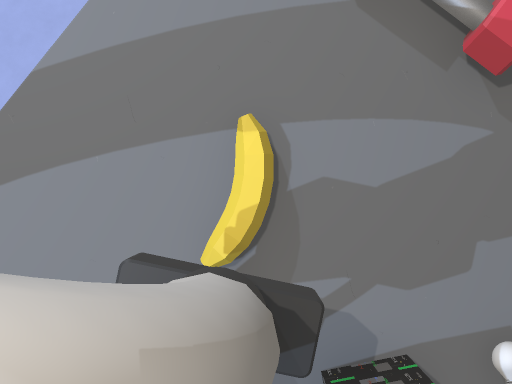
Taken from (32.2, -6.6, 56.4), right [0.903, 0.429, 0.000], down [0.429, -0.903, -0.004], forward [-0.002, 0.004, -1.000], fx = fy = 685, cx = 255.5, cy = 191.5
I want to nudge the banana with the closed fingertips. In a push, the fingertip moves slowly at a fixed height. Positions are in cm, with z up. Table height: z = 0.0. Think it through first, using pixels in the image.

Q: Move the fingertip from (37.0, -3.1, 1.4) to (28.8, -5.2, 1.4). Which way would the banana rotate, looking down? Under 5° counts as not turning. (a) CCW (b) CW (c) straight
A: Center of mass: (244, 195)
Path: (328, 180) to (224, 161)
Looking along the push, its line passes 2.4 cm right of the center of mass.
Pushing on the right turns it counterclockwise.
Answer: a
